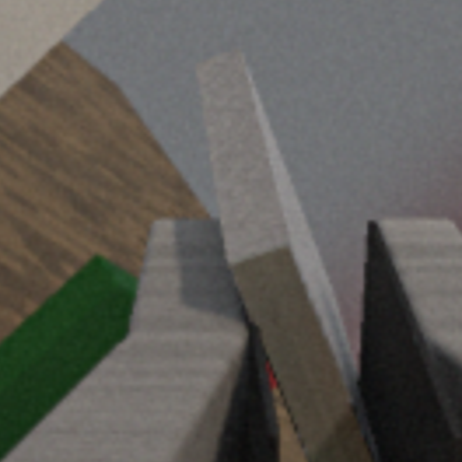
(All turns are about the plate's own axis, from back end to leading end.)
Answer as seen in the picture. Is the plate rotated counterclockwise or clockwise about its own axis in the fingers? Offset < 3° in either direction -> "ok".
counterclockwise
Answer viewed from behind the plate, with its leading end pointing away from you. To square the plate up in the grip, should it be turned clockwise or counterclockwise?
clockwise
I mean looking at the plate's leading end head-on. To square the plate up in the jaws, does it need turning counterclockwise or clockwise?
counterclockwise
